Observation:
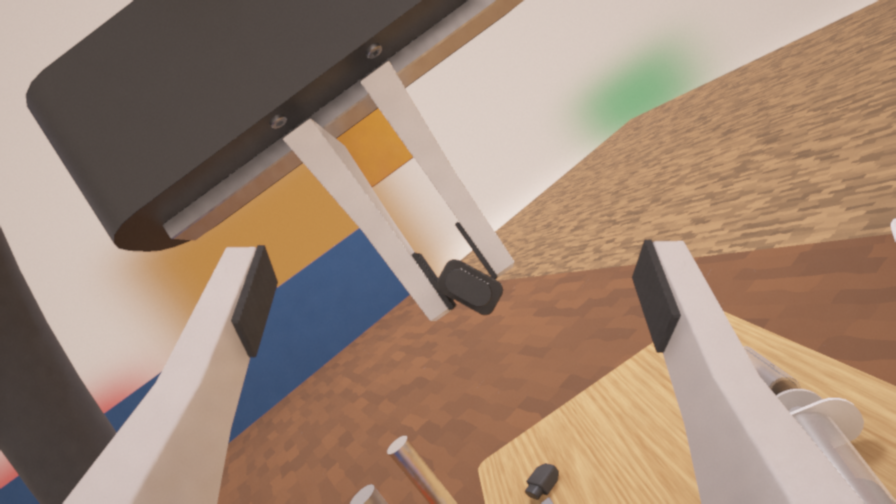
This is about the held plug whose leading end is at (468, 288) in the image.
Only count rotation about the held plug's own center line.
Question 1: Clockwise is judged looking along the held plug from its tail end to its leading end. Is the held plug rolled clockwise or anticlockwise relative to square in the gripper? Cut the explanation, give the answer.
Clockwise
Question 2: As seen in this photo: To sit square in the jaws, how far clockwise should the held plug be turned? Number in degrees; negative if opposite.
26.2
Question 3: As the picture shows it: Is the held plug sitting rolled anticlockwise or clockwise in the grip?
Anticlockwise
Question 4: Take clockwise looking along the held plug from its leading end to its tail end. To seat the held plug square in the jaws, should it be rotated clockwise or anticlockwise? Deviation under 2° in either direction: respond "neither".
Clockwise
